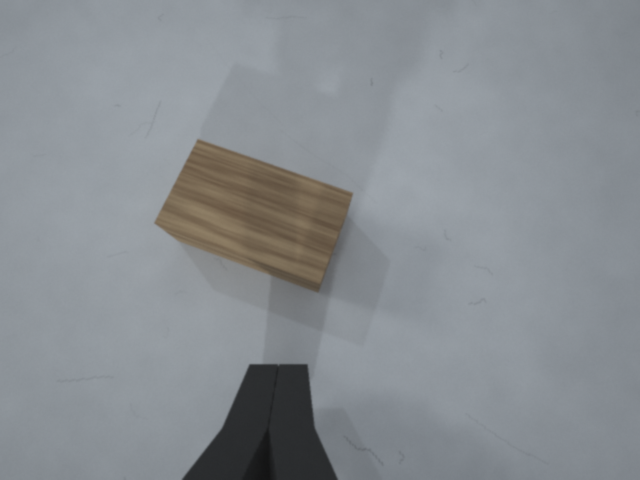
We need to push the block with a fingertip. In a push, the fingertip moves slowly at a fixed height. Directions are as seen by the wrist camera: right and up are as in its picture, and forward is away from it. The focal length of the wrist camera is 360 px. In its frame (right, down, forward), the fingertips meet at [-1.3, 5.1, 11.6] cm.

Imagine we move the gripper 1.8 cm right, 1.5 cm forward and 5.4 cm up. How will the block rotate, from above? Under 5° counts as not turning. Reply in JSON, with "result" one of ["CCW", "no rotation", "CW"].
{"result": "CCW"}
